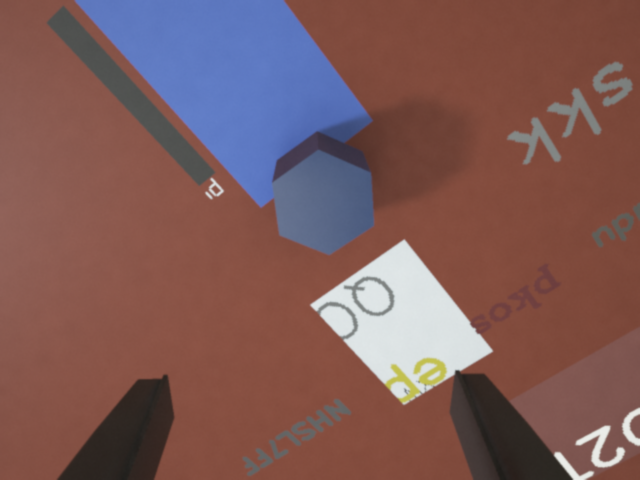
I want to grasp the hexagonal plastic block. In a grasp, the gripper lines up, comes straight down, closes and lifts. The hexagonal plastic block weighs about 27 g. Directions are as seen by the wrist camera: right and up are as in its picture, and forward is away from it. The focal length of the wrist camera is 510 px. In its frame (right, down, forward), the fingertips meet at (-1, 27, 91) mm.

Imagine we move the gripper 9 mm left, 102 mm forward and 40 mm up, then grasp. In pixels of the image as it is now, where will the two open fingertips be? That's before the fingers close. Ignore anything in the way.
(226, 206) and (358, 205)

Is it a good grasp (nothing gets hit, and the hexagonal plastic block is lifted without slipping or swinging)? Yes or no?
No

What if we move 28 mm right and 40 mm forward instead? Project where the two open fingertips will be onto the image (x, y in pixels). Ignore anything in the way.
(326, 348) and (521, 345)

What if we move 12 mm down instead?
(171, 465) and (451, 460)

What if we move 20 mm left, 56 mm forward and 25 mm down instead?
(158, 424) and (332, 421)

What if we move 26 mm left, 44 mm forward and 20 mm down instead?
(122, 420) and (311, 417)

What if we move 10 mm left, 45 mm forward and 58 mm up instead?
(184, 125) and (372, 124)

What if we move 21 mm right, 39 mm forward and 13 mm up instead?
(300, 298) and (496, 295)
